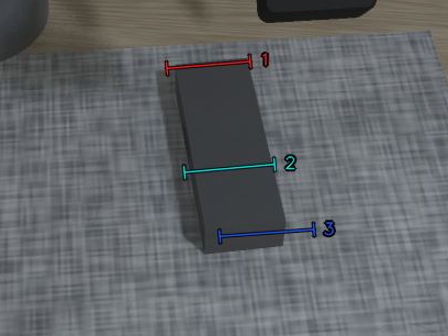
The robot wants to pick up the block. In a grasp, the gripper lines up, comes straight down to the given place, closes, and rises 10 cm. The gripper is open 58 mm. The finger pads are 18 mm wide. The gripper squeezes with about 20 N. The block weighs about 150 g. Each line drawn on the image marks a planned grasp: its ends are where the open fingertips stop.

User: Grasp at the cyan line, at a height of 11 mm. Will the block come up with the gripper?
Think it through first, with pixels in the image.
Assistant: Open fingertips: [184, 172] and [274, 164]
Way in: clear.
The fingers overlap it by 14 mm from their tips.
Width at the pads: 48 mm
Once gripped, the pads press on it head-on.
Weight: about 150 g
Center of mass: [226, 151], 13 mm horizontally from the middle of where it's gripped
The pads can hold that.
Answer: Yes
